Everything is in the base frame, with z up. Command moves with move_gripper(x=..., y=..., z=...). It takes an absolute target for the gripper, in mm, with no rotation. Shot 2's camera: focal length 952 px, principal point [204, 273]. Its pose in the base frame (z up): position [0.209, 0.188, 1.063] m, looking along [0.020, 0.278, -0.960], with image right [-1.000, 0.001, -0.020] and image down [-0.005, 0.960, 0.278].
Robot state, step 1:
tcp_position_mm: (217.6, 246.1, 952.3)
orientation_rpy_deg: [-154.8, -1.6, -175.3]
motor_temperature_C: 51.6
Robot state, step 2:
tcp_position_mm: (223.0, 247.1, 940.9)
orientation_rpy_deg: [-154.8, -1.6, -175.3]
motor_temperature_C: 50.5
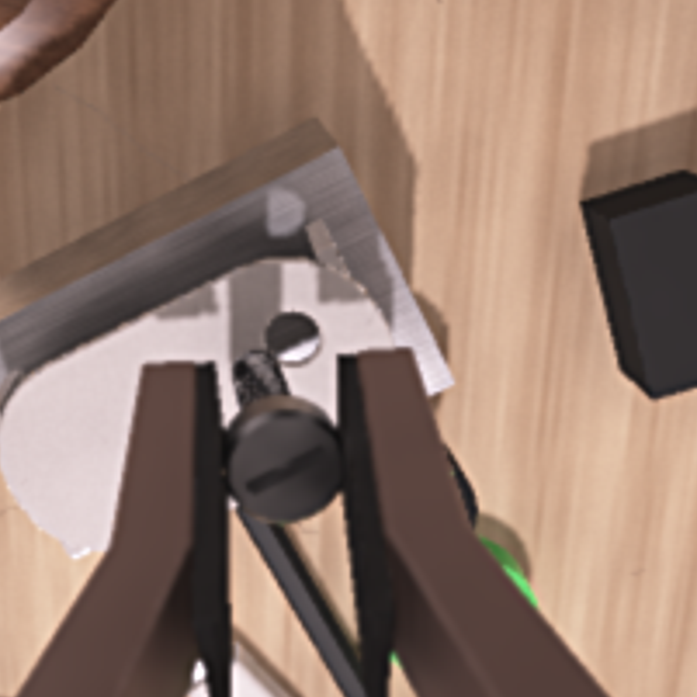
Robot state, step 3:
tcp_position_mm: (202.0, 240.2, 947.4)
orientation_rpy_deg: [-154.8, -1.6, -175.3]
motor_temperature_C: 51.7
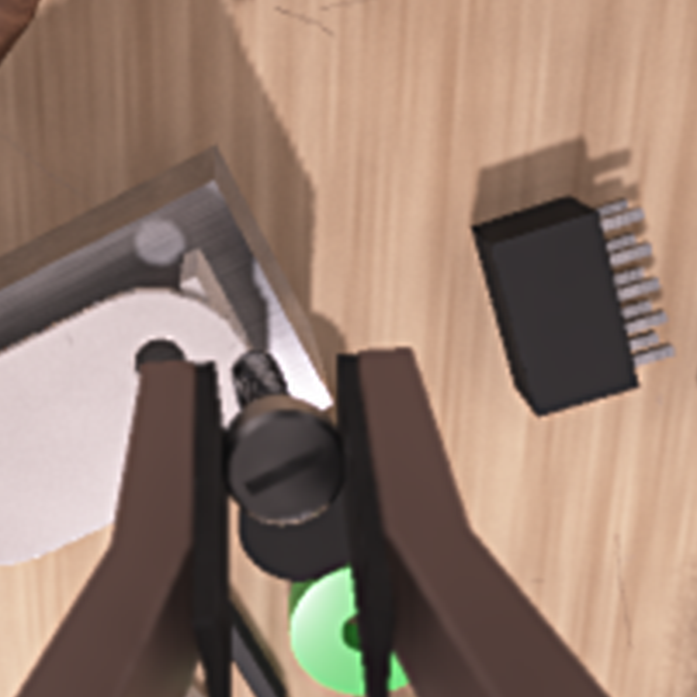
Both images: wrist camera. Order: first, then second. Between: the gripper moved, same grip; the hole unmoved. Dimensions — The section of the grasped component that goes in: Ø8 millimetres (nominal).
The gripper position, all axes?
(202.0, 240.2, 947.4)

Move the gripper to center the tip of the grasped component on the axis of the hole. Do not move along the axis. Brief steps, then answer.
Now at (202.0, 240.2, 947.4)
Move by (15.3, 1.9, 0.0)
x: 202.0 + 15.3 = 217.3
y: 240.2 + 1.9 = 242.1
z: 947.4 + 0.0 = 947.4
=> move_gripper(x=217.3, y=242.1, z=947.4)

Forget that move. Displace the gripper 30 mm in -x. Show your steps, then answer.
Now at (202.0, 240.2, 947.4)
Move by (-30.0, 0.0, 0.0)
x: 202.0 - 30.0 = 172.0
y: 240.2 + 0.0 = 240.2
z: 947.4 + 0.0 = 947.4
=> move_gripper(x=172.0, y=240.2, z=947.4)

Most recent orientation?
[-154.8, -1.6, -175.3]
